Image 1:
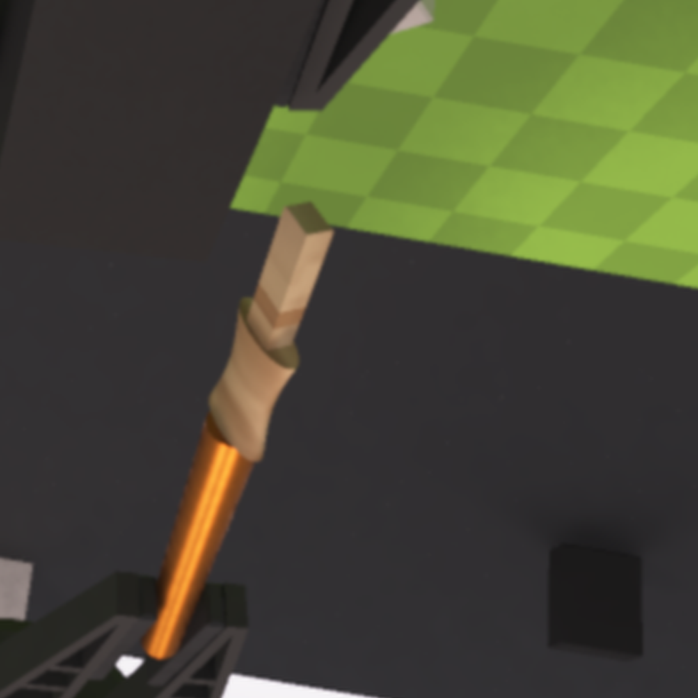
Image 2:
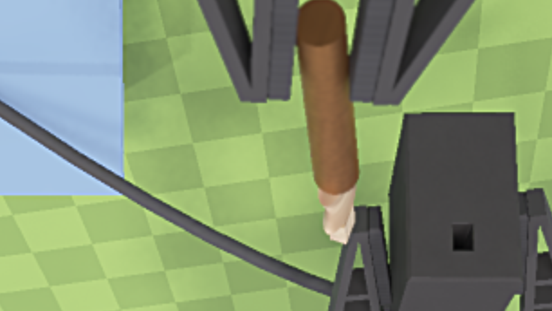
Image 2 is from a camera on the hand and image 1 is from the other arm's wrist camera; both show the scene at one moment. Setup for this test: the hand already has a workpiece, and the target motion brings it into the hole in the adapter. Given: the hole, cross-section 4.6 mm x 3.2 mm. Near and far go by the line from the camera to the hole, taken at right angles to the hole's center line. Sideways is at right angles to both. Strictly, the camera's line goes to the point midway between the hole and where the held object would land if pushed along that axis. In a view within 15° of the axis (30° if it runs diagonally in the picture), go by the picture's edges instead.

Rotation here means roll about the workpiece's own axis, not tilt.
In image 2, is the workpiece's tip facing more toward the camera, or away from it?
away
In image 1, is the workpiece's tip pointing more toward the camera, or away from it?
toward
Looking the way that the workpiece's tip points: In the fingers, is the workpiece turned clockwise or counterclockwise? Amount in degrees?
clockwise, 19°
